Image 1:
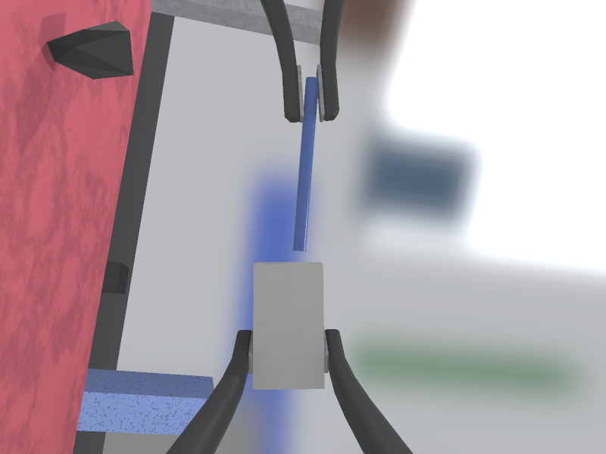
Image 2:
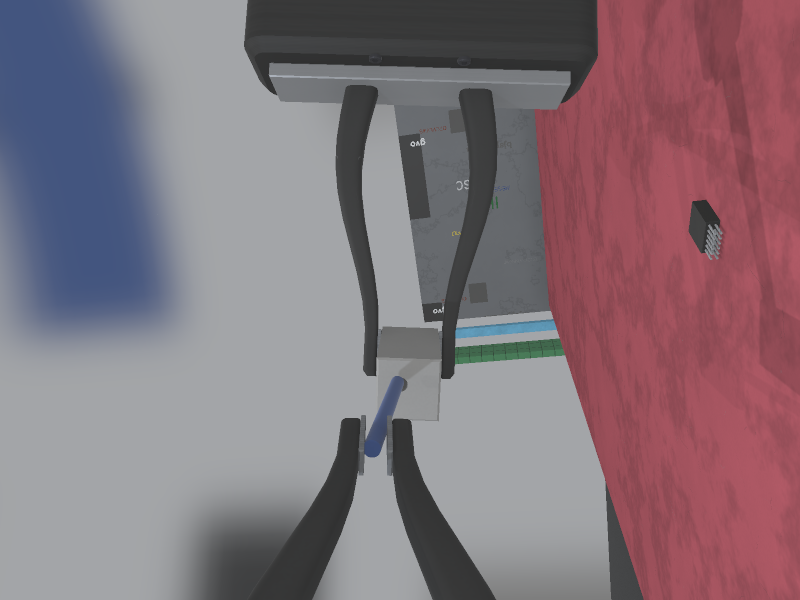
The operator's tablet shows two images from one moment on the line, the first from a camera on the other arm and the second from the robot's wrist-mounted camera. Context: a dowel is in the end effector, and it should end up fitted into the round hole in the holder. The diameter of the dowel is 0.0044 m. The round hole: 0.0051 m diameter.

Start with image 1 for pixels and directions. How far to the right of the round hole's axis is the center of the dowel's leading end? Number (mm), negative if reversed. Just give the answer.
+0.9
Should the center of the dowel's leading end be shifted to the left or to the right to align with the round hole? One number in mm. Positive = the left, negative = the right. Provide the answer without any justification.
+0.9
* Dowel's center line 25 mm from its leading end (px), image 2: (388, 405)
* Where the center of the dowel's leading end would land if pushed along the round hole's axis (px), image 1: (299, 262)
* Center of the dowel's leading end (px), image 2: (397, 382)
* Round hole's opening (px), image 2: (400, 384)
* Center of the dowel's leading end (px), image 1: (299, 250)
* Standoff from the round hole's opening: 4.0 mm
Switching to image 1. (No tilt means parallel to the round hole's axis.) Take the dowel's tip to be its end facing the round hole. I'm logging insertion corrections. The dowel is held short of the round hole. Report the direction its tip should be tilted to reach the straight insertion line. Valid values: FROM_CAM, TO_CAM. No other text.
TO_CAM
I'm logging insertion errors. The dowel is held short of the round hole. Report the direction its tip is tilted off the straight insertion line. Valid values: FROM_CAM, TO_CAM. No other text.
FROM_CAM
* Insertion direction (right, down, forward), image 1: [0.01, 0.99, -0.11]
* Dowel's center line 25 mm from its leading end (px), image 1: (305, 175)
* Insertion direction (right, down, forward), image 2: [0.03, -0.23, 0.97]
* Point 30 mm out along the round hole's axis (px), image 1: (296, 175)
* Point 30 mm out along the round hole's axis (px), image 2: (397, 422)
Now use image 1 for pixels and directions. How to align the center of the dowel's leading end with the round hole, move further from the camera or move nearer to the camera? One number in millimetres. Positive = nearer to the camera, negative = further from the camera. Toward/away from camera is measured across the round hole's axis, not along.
-2.3
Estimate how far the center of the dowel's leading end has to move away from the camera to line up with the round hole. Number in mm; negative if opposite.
+2.3
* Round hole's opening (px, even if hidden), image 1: (296, 263)
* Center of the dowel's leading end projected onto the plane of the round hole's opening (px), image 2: (397, 378)
